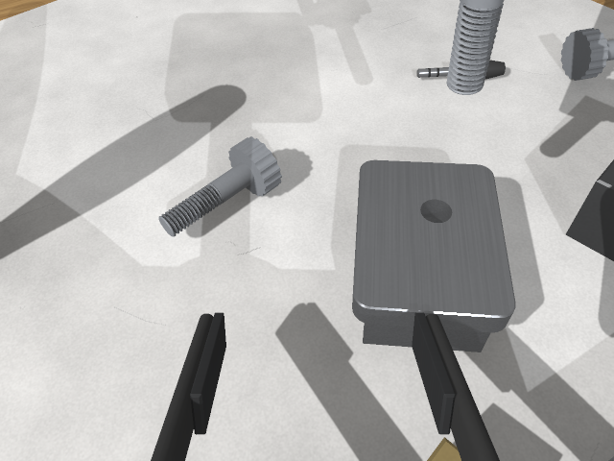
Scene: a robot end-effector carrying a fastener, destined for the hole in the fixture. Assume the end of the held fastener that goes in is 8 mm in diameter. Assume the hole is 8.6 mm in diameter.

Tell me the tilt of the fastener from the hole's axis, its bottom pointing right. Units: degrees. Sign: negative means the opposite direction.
2

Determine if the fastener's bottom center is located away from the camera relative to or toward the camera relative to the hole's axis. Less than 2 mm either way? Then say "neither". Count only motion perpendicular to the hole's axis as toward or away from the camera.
neither

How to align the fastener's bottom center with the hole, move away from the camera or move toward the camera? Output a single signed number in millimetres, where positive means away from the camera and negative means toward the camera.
-0.6

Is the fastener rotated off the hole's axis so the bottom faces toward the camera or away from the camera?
Away

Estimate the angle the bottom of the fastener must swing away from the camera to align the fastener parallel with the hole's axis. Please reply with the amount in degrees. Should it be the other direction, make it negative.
-3

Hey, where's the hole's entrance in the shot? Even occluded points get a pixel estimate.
(436,210)

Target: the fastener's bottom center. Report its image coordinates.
(464,84)

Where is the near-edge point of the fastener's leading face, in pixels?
(462,95)

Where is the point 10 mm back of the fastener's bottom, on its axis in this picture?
(473,42)

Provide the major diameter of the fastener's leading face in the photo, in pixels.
37 px

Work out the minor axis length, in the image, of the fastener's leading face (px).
23 px

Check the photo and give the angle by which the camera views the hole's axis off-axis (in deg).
42°

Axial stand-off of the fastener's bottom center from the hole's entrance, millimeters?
40.9 mm

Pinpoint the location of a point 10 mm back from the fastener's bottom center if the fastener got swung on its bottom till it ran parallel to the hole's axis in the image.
(474,41)

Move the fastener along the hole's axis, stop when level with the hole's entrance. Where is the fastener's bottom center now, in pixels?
(435,209)
